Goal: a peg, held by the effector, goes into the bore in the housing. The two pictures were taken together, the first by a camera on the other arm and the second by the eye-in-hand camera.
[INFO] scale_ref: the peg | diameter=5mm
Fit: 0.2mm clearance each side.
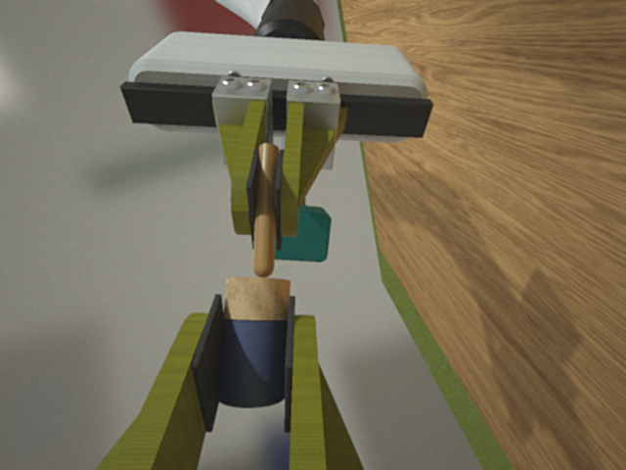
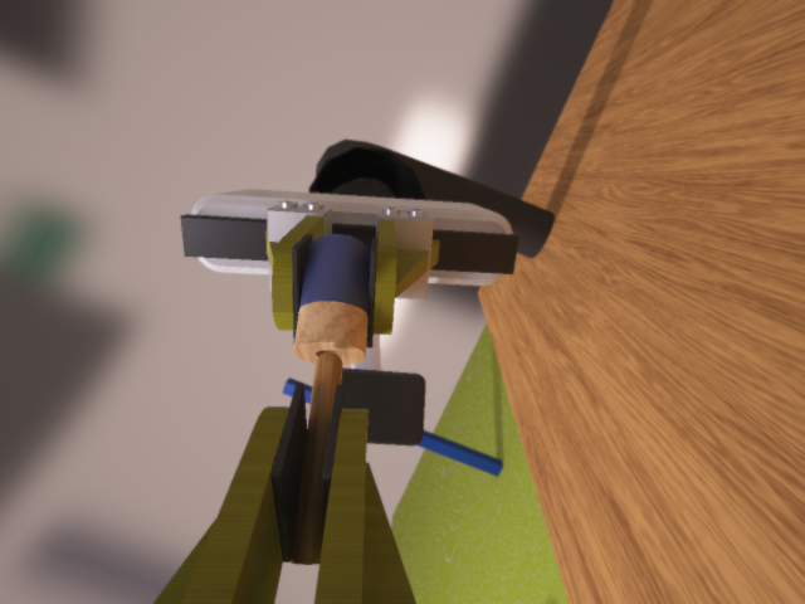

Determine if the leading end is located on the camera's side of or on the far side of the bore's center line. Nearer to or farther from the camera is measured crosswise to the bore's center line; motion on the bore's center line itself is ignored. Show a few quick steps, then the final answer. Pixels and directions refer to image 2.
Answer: Leading end at (330, 352), bore at (330, 354)
Gap along the axis ≈ 0.8 mm
Pushed straight in, it lands at (331, 348)
Its miss has a component of 6.3 px towards the camera
Scale that way ≈ 1.73 px/mm
Offset = 6.3 / 1.73 = 3.6 mm
Final answer: Camera's side
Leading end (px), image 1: (262, 277)
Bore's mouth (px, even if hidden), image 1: (259, 280)
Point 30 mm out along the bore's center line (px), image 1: (266, 155)
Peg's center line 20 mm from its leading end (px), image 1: (266, 196)
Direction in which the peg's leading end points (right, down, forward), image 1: [-0.01, 0.98, -0.22]
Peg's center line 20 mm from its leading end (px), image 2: (317, 468)
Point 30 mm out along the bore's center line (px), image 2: (312, 531)
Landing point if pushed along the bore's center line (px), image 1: (262, 281)
